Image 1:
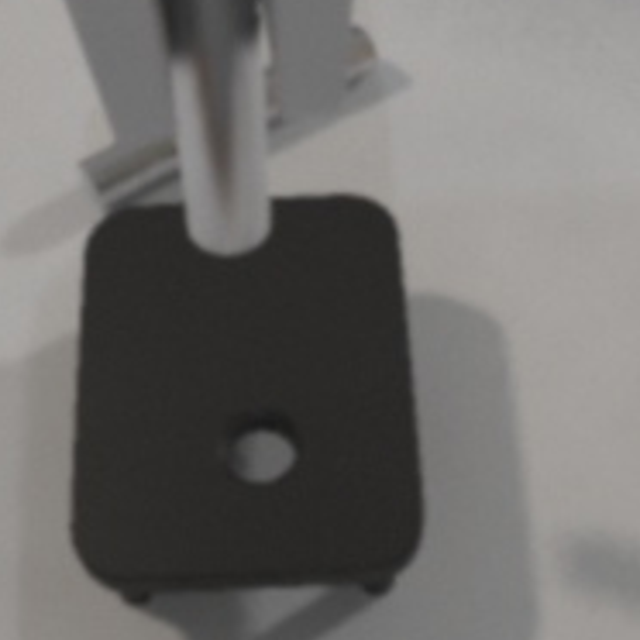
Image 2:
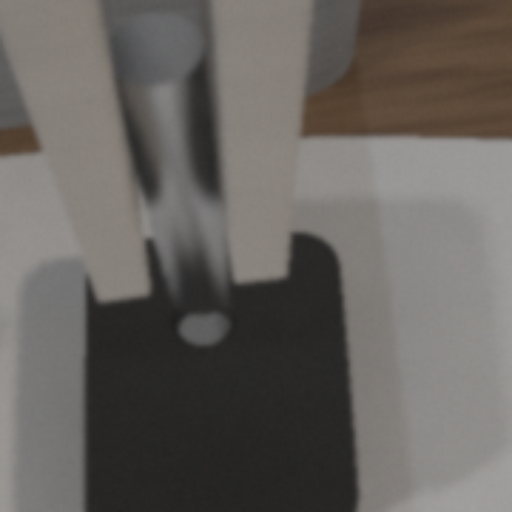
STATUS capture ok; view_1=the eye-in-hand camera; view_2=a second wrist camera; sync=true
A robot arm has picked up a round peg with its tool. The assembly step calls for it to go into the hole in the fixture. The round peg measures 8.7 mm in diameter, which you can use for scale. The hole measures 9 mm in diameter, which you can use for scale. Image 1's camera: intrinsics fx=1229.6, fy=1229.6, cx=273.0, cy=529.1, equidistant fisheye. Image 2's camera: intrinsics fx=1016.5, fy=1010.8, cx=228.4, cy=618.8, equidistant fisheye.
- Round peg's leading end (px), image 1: [229, 222]
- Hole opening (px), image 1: [258, 446]
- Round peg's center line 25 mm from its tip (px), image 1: [213, 46]
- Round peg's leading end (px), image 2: [200, 286]
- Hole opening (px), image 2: [203, 319]
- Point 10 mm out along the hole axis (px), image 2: [200, 291]
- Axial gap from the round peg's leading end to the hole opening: 32 mm
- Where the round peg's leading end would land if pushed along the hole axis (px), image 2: [210, 379]
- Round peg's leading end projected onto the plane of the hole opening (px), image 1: [250, 368]

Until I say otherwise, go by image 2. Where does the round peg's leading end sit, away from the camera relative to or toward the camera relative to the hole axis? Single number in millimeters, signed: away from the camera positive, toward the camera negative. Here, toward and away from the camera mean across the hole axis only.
-11

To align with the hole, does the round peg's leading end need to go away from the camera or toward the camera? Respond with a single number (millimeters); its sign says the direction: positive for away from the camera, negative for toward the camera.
+11

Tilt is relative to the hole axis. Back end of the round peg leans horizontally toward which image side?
Left

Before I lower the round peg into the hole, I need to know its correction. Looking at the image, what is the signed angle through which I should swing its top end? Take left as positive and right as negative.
-2°

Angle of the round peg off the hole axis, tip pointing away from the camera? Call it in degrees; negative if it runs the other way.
+4

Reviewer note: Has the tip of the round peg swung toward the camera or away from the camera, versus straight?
The tip has swung 4° away from the camera.

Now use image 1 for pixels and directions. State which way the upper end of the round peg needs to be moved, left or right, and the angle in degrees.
Left, 2 degrees

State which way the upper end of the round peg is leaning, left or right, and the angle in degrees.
Right, 2 degrees
